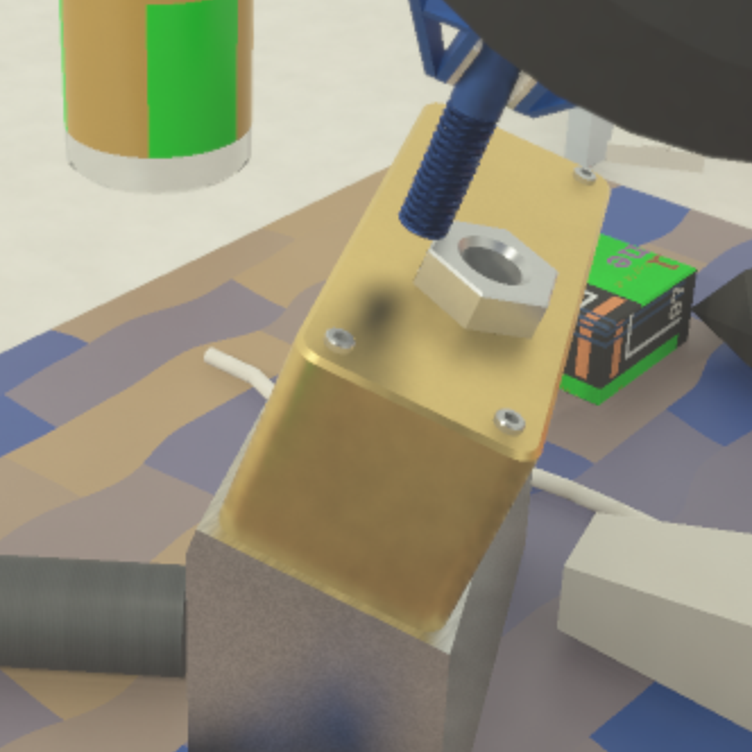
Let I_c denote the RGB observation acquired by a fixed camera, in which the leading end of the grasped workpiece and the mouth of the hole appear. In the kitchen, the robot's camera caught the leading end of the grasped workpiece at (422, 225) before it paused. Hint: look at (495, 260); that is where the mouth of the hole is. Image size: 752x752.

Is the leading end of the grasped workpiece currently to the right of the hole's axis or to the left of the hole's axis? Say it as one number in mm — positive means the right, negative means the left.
-11.7

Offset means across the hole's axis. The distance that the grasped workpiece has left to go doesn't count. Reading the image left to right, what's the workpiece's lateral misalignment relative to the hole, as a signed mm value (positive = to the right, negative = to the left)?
-11.7 mm

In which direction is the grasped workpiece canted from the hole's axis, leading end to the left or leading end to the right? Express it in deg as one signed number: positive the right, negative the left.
1

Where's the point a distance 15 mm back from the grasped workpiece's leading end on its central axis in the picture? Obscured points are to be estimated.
(460, 140)

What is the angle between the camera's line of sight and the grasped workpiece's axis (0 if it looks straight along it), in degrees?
62

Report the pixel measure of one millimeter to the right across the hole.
6.9

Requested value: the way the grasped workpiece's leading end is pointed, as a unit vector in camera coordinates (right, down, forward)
[-0.31, 0.81, 0.49]

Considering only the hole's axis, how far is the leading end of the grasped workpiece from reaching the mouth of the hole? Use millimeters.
0.5 mm

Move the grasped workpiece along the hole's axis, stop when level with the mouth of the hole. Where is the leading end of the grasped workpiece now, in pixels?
(421, 228)

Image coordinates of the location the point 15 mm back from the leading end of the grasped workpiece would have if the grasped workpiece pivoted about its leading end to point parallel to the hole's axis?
(461, 141)
